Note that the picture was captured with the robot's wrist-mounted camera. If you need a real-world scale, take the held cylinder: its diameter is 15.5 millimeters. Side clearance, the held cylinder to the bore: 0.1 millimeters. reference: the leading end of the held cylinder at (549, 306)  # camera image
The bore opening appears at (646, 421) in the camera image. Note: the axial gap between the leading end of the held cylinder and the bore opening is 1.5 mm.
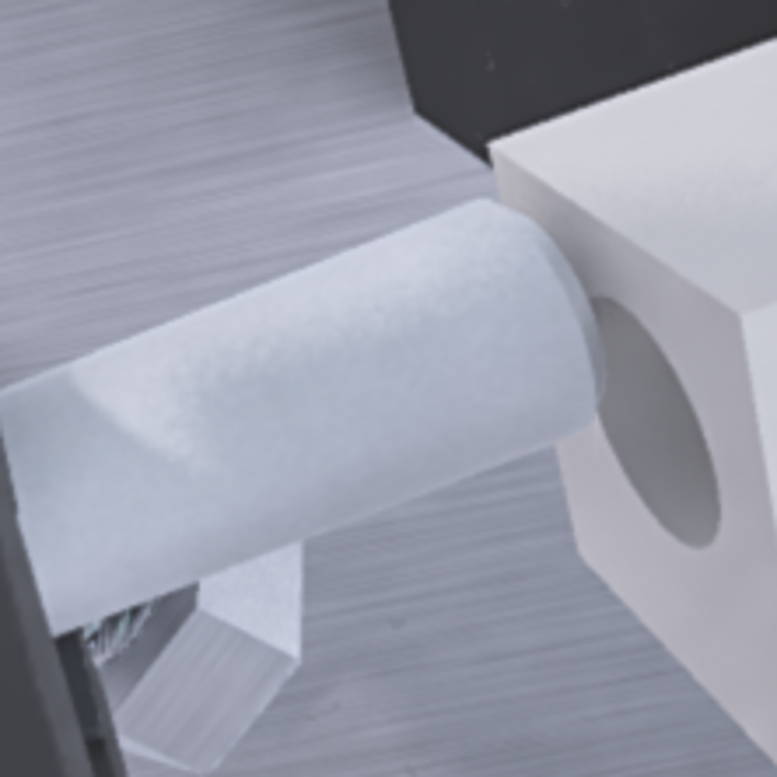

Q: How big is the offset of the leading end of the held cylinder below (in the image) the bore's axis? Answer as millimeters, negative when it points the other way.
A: -8
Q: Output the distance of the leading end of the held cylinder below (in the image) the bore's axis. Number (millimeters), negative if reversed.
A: -8
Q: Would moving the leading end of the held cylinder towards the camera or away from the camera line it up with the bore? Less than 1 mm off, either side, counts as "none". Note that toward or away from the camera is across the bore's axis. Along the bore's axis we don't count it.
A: towards
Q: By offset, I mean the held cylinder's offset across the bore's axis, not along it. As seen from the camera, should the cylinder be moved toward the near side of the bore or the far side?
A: near
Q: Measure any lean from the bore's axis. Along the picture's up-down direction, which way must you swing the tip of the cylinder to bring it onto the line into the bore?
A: Downward
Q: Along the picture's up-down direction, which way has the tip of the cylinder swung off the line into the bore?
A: Upward
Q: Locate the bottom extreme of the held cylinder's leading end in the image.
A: (594, 400)
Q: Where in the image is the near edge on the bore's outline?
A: (694, 410)
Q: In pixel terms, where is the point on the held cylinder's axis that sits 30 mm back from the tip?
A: (88, 488)
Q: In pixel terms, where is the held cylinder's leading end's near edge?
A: (583, 290)
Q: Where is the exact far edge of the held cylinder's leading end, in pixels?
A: (519, 321)
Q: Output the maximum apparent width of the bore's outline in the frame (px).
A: 274 px
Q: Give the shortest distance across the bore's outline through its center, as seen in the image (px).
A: 91 px
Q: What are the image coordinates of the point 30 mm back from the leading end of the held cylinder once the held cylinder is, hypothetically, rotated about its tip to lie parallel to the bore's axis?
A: (80, 470)
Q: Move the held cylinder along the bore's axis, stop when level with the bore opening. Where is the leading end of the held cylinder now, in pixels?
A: (574, 298)
